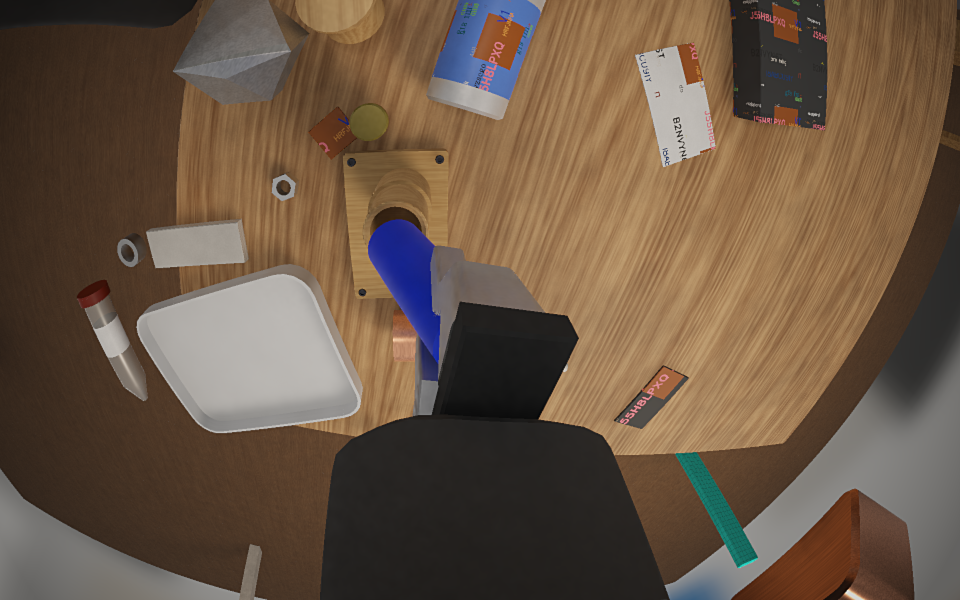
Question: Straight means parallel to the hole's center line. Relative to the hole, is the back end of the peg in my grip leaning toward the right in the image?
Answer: Yes
